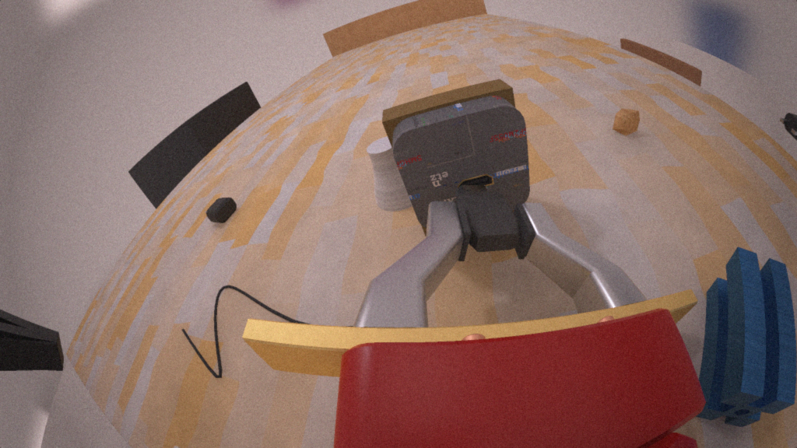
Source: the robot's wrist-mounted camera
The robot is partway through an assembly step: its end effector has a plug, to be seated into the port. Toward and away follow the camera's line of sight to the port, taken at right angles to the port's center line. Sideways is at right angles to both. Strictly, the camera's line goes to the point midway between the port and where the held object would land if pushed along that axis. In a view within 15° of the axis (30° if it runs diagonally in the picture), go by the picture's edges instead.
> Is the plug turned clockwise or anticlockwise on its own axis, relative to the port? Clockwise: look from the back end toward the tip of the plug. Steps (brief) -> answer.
Across its tip, its midline runs from [456, 189] to [487, 188]
Matched to the port, that would run from [456, 194] to [488, 184]
So it's rolled about 18° clockwise
Answer: Clockwise
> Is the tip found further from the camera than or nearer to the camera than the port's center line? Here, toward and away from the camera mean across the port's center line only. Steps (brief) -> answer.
Tip at [472, 189], port at [475, 182]
Gap along the axis ≈ 1.7 mm
Pushed straight in, it lands at [471, 186]
Its miss has a component of 2.2 px further from the camera
Scale that way ≈ 1.93 px/mm
Offset = 2.2 / 1.93 = 1.1 mm
Answer: Further
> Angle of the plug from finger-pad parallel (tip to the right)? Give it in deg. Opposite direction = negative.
-4
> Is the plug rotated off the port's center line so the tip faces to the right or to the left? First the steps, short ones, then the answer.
Tip at [472, 189]
30 mm back along its center line: [496, 238]
If it were straight, that would be at [491, 240]
The difference has a component of 4.7 px to the right
At about 2.95 px/mm, that's 4.7 / 2.95 = 1.6 mm
Its back end leans asin(1.6 / 30) = 3° that way, so its tip points to the left
Answer: Left
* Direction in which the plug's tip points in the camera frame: [-0.07, -0.64, 0.76]
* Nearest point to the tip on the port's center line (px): [476, 185]
